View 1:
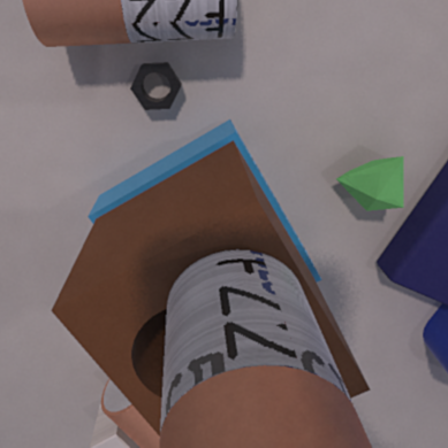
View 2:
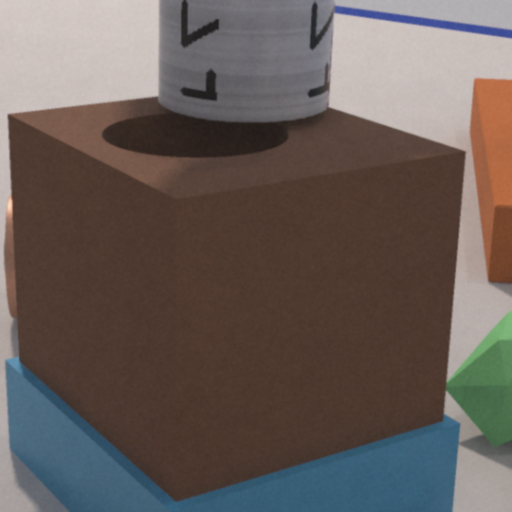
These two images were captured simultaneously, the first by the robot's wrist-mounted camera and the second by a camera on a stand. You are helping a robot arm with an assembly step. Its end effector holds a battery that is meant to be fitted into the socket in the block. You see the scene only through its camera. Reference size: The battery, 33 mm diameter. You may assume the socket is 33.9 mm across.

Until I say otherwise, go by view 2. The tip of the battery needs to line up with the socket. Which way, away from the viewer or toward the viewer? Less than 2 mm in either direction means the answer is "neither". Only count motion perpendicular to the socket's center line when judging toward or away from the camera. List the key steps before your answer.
View 2: tip at (243, 102), socket at (195, 133)
View 1: tip at (235, 308), socket at (196, 357)
Let g be the gap along the axis, d the offset away from view 2's camera, and s the offset to the right in view 2
s ≈ 8.9 mm
In view 2 it looks 6.0 mm out along the axis: 0.97 g + 0.24 d = 6.0
In view 1 it looks -10.5 mm out along the axis: 0.69 g - 0.72 d + 0.03 s = -10.5
Solving: g = 2.0 mm, d = 16.9 mm
Answer: Toward
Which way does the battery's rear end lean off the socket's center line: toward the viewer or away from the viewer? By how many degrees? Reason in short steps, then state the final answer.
If it were straight, the battery would be seen about 78° from end-on
It's seen about 76° from end-on
Its rear end leans 78 - 76 = 2° toward the viewer, so its tip points away from the viewer
Answer: 2° toward
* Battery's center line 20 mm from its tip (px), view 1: (247, 376)
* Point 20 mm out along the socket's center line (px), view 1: (198, 428)
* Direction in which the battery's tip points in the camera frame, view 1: [-0.01, -0.35, 0.94]
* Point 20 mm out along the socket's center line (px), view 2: (196, 22)
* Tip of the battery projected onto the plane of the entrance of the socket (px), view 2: (243, 113)
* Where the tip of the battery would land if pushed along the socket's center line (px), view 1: (234, 303)
